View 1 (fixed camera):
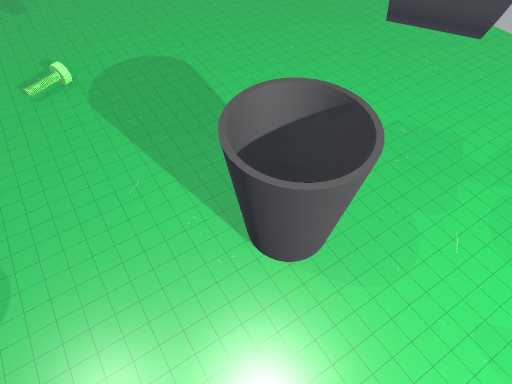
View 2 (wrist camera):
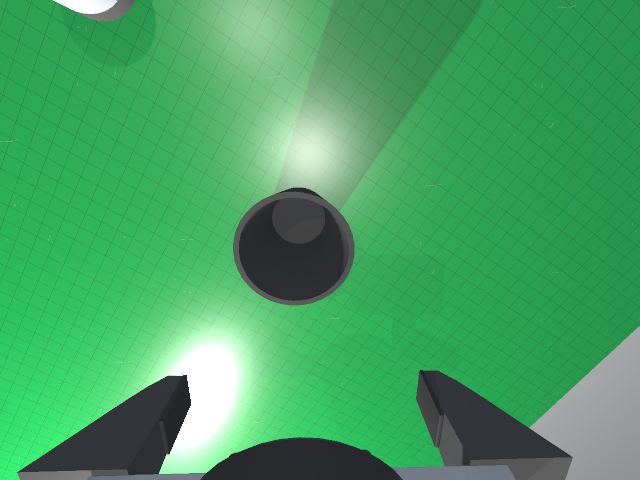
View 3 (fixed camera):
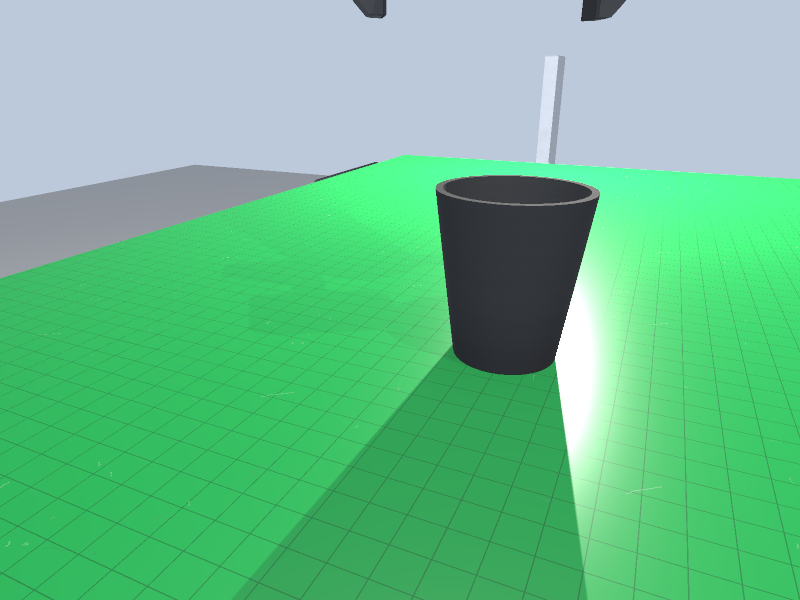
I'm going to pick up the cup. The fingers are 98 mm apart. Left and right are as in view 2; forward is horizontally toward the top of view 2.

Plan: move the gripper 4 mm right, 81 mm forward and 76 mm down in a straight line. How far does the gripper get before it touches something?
All the way
